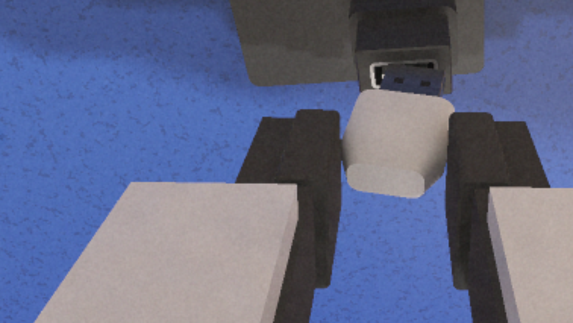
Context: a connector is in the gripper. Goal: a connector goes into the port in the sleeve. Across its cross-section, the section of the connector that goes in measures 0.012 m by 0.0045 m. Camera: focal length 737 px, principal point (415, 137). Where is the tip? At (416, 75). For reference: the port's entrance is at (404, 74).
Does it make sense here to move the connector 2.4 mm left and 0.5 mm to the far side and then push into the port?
Not yet. Tilt the connector's back end 10 degrees right, pivoting on its tip. Twist it 5 degrees counterclockwise, as seen from its back end. Then make that move, and slide it straight in.

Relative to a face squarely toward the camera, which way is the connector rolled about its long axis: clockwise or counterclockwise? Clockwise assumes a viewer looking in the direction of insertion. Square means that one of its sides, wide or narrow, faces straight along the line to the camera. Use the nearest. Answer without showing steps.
counterclockwise
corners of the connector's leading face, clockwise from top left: (387, 62), (446, 69), (445, 87), (387, 80)
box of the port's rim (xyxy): [373, 62, 435, 86]
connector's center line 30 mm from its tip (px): (388, 172)
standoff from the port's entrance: 1.2 mm
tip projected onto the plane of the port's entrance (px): (416, 71)
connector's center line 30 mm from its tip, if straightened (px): (419, 172)
